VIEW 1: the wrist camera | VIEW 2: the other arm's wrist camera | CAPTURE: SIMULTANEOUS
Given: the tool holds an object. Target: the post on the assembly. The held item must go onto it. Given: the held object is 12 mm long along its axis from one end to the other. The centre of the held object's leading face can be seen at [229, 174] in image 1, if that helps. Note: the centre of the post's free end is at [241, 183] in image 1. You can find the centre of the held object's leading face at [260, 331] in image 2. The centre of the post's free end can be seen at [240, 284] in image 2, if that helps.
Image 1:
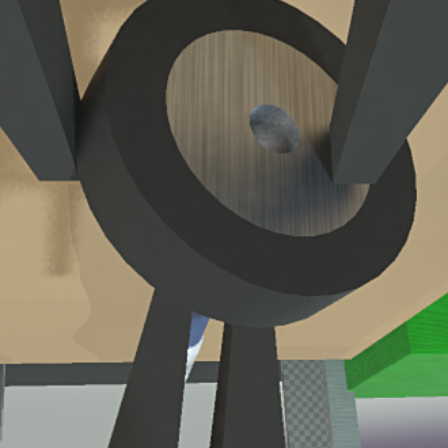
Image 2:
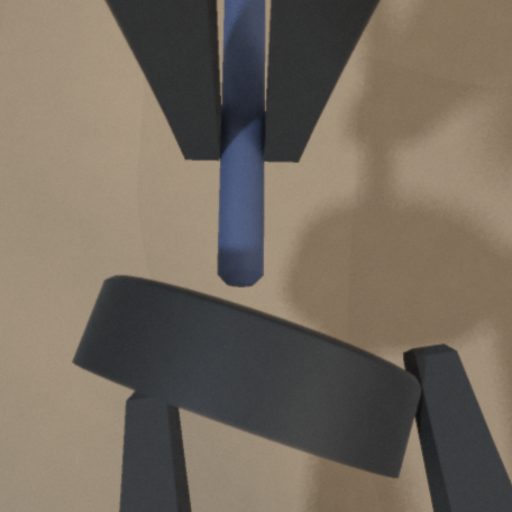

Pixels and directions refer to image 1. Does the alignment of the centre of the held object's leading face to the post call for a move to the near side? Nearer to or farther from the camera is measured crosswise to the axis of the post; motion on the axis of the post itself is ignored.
No
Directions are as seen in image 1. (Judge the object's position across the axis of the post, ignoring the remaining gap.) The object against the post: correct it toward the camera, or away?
away
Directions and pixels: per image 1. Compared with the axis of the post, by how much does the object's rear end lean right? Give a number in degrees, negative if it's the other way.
+17.1
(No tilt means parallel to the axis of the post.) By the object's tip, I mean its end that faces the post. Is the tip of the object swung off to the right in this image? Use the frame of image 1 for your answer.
No.
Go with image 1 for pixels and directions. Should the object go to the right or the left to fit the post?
It should go to the right.
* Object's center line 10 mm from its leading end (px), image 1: [266, 136]
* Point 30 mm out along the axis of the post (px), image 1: [292, 43]
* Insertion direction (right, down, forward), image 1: [-0.15, 0.44, 0.89]
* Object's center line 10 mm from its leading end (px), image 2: [236, 402]
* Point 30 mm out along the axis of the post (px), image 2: [236, 507]
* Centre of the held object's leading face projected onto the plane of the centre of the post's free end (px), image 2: [260, 280]
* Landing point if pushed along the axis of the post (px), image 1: [220, 200]
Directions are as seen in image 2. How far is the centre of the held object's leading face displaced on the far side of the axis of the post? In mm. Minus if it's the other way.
-3
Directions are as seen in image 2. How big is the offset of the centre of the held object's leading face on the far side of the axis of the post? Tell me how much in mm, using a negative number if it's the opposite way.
-3
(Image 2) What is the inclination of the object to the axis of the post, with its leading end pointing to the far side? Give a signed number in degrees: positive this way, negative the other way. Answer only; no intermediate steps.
-0.9
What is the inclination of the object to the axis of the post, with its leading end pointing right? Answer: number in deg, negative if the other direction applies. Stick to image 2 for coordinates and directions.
+17.8
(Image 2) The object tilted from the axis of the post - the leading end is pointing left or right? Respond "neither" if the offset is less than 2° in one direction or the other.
Right
